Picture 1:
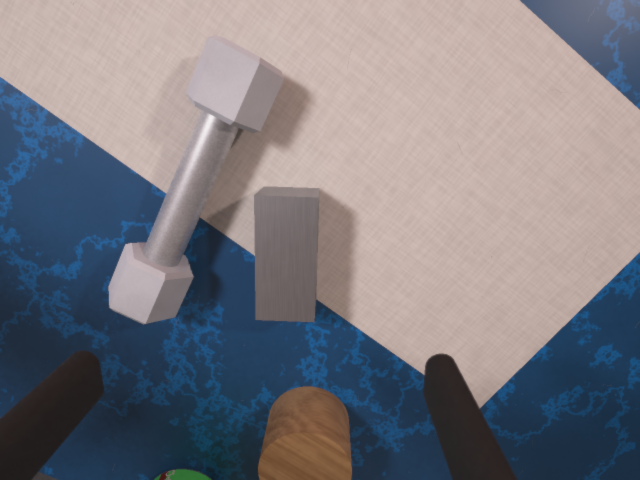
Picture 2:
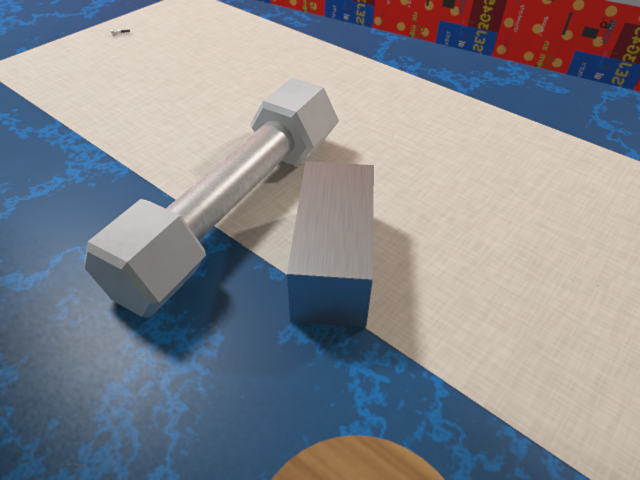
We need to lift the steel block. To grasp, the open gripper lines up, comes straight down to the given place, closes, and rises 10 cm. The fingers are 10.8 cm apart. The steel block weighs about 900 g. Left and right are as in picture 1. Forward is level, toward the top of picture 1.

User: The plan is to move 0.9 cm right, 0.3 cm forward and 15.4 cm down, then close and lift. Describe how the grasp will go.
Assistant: It's held firmly, and lifts cleanly.

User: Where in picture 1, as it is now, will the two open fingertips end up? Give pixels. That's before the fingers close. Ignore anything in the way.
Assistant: [233, 242] and [388, 242]

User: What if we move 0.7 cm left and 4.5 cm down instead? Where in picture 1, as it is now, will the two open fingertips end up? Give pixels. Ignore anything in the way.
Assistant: [143, 314] and [385, 316]
